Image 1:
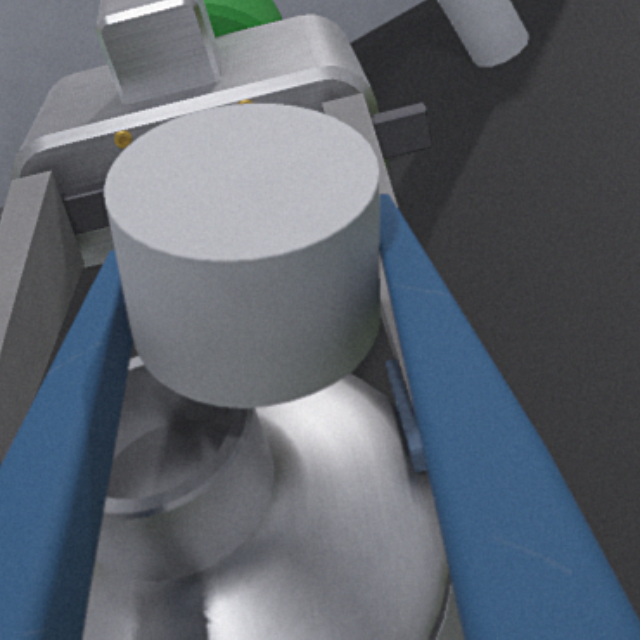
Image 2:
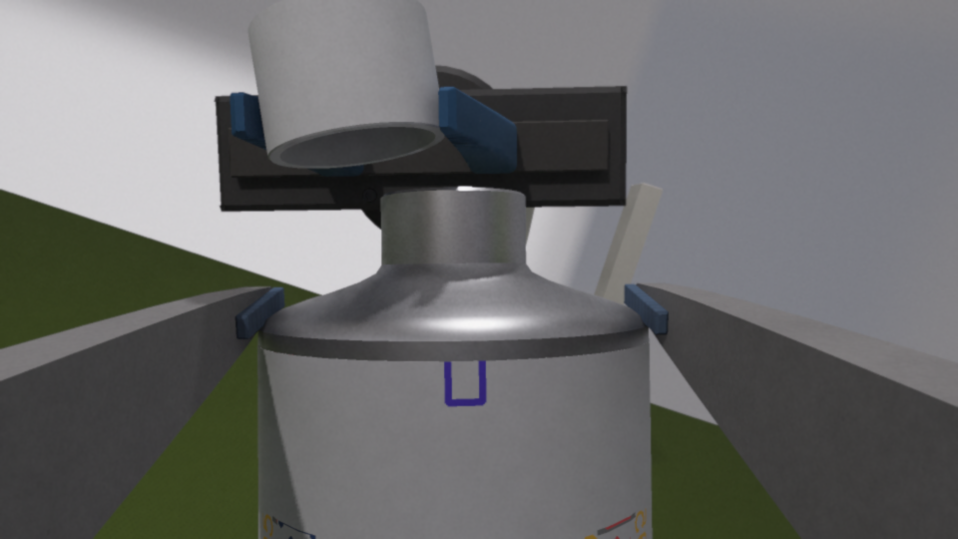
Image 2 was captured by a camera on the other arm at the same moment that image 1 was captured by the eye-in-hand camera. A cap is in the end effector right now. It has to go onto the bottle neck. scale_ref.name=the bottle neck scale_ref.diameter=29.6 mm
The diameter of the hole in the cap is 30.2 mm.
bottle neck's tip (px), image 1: [148, 424]
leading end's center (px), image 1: [255, 314]
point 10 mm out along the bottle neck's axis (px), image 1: [126, 375]
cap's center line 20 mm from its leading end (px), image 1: [243, 199]
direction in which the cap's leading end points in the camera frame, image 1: [0.08, 0.83, 0.55]
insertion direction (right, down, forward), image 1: [0.23, 0.81, 0.53]
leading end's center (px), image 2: [359, 148]
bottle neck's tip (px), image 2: [453, 195]
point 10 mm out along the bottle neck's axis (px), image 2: [452, 147]
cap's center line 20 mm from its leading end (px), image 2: [342, 47]
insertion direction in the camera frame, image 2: [0.01, 1.00, -0.01]
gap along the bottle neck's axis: 8.6 mm
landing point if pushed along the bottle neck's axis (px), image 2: [359, 192]
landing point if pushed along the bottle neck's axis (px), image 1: [269, 358]
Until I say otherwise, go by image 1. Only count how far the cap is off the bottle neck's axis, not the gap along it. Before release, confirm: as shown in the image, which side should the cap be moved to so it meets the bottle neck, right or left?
Left
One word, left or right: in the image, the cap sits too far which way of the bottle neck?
right
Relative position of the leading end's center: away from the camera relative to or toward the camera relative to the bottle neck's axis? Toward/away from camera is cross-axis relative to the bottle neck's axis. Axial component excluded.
away
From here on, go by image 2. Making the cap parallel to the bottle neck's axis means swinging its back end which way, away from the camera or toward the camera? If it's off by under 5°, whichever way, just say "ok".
ok
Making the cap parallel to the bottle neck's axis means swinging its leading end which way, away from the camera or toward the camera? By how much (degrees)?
away, 1°
